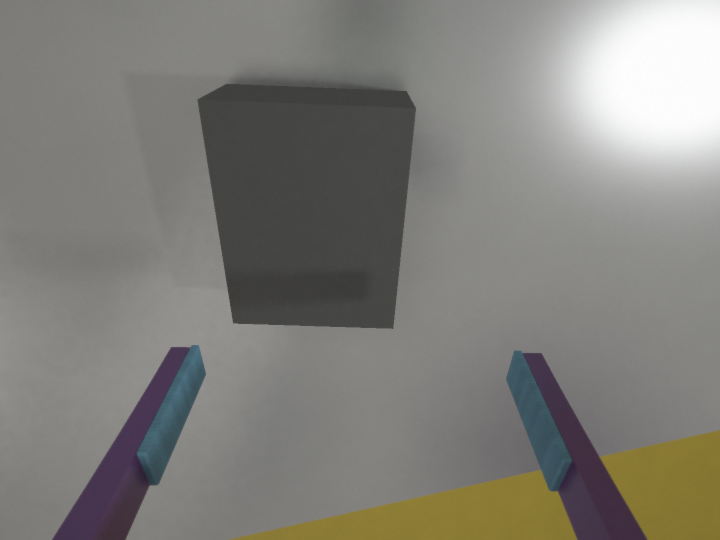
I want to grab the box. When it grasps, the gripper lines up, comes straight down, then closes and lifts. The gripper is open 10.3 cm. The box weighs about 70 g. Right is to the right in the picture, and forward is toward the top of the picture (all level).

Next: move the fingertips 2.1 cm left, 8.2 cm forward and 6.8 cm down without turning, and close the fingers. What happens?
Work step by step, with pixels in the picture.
Open fingertips: [162, 65] and [439, 70]
Their height above the table: 2.0 cm
Way in: clear.
Between the pads: nothing. They close 0.2 cm to the side of it.
Answer: The fingers miss it, and close on air.
